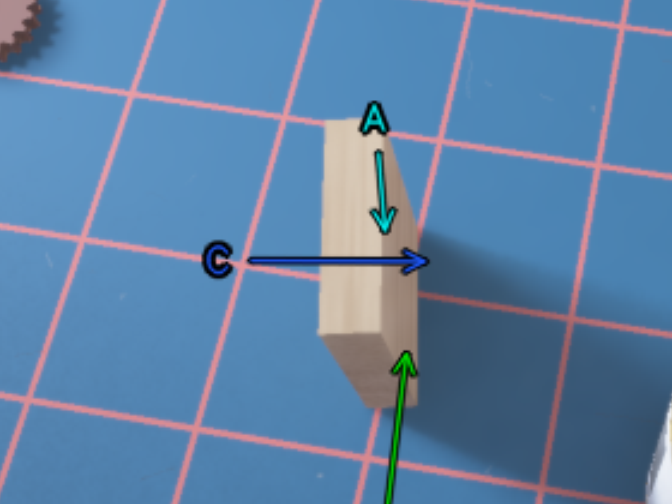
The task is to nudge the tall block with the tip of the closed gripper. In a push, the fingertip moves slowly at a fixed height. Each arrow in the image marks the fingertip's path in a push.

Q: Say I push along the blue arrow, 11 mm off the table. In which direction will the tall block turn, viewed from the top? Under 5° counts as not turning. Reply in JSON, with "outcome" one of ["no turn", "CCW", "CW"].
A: {"outcome": "CW"}
